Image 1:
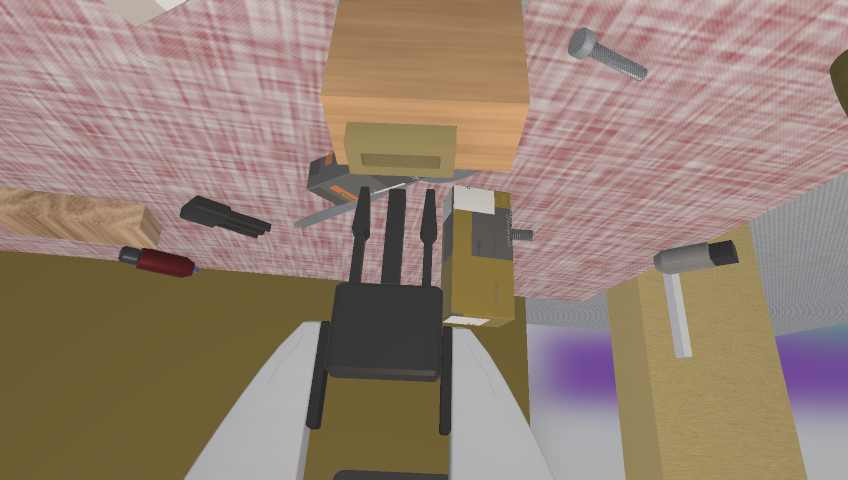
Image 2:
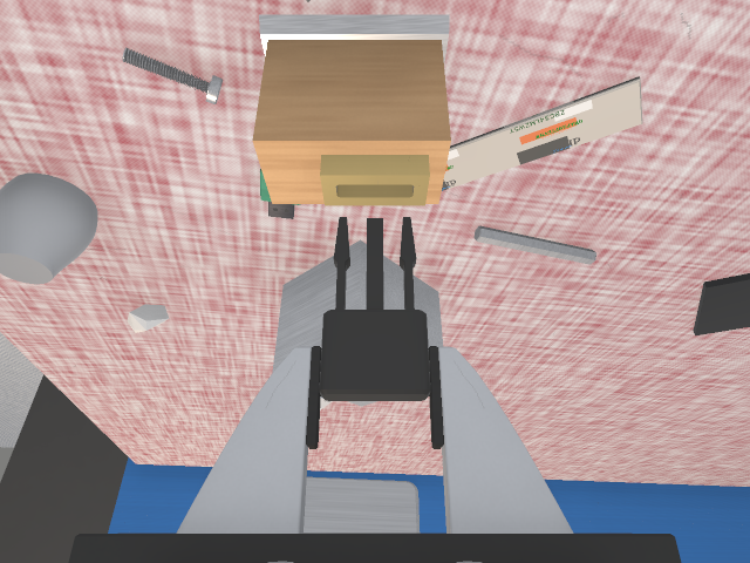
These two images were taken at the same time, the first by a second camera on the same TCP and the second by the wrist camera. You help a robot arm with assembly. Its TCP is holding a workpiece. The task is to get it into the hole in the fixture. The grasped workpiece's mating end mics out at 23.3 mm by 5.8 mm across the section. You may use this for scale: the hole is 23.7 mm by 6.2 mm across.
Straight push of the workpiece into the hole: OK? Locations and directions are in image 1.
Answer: Yes. It's lined up and straight, so push it straight in.
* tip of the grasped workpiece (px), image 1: (398, 193)
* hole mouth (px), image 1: (400, 161)
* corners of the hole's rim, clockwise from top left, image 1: (360, 153), (440, 156), (439, 169), (362, 166)
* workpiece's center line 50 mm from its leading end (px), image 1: (383, 368)
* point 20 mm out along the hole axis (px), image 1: (396, 218)
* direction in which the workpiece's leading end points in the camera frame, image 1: [0.04, -0.88, 0.46]
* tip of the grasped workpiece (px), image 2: (375, 222)
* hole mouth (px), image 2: (375, 191)
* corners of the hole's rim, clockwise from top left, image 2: (335, 184), (414, 184), (412, 197), (337, 197)
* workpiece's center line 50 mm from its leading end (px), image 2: (375, 389)
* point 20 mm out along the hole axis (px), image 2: (375, 247)
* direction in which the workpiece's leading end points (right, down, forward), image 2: [0.00, -0.89, 0.46]
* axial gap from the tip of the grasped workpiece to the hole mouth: 11.5 mm
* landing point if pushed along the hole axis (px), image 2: (375, 191)
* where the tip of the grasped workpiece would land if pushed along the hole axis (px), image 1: (400, 161)
